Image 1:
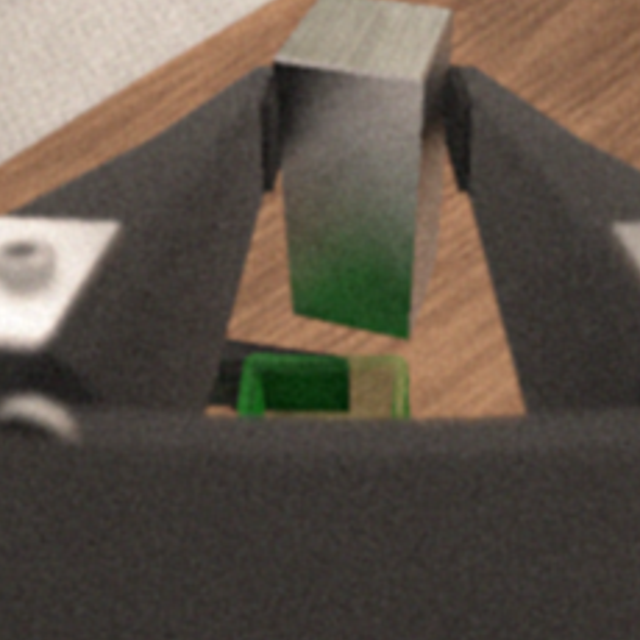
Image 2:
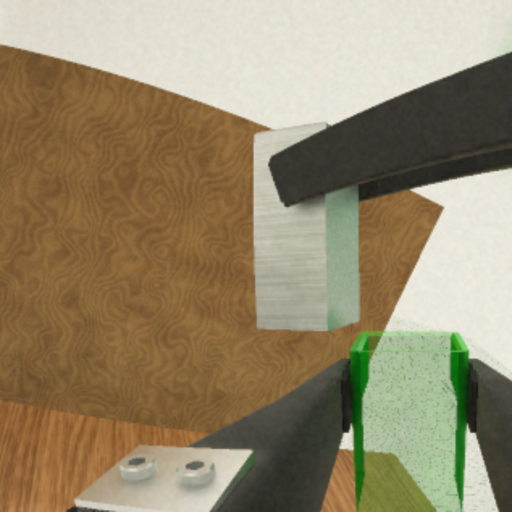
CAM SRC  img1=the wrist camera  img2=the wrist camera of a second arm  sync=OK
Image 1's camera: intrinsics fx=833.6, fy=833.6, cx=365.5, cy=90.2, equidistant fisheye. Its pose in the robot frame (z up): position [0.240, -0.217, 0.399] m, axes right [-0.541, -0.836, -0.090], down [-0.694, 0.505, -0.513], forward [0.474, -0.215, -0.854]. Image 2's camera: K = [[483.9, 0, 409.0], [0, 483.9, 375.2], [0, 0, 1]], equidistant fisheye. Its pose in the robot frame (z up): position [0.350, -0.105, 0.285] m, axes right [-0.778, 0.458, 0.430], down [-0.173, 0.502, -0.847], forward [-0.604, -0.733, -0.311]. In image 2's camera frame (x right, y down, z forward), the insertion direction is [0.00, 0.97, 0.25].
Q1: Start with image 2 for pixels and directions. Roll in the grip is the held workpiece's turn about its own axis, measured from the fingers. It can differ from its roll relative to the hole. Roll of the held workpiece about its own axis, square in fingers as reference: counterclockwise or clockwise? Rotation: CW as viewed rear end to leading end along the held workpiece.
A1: Clockwise
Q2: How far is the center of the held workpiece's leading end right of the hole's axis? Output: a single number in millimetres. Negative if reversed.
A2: -29.0
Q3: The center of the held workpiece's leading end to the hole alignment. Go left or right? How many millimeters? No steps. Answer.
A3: Right, 29.0 mm
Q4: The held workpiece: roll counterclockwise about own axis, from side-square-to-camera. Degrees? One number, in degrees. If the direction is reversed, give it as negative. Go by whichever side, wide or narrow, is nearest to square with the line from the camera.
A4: -28
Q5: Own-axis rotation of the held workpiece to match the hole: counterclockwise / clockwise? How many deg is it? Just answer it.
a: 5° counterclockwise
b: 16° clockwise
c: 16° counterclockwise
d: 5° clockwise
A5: c
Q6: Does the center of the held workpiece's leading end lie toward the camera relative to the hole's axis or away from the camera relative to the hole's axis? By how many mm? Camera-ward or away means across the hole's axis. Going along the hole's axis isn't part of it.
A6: Away, 11.0 mm
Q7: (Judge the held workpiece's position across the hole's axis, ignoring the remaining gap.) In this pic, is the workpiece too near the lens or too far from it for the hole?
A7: Too far
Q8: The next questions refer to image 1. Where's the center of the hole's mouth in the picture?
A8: (323, 421)
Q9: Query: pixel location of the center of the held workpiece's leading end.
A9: (367, 288)
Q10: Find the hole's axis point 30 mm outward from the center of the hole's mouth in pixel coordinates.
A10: (315, 311)
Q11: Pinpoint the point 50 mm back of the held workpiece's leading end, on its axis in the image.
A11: (367, 75)
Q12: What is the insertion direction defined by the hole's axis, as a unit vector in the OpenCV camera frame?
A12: [0.00, 0.83, 0.55]
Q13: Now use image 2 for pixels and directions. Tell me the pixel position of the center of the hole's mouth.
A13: (409, 340)
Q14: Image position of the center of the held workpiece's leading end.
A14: (310, 325)
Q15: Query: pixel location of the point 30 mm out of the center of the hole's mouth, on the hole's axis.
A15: (409, 233)
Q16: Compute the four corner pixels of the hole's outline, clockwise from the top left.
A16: (368, 333), (450, 333), (458, 349), (360, 349)
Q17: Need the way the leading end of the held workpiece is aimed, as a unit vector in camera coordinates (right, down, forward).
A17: [0.00, 0.97, 0.25]
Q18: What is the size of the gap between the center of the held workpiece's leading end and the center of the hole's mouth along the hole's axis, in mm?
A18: 3.2 mm
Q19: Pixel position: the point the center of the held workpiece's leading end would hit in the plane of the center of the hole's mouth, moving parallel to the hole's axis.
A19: (310, 336)
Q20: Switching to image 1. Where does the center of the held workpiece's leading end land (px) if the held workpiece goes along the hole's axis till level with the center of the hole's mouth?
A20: (367, 298)
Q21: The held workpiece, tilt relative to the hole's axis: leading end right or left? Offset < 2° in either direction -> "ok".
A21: ok
